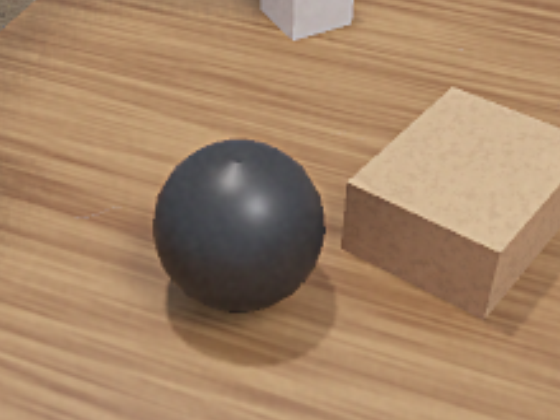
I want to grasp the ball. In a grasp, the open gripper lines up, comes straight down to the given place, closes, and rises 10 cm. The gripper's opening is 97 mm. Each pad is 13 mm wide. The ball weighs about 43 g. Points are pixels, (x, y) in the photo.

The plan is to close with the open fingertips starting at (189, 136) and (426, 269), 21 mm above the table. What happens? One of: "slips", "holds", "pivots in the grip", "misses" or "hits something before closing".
slips
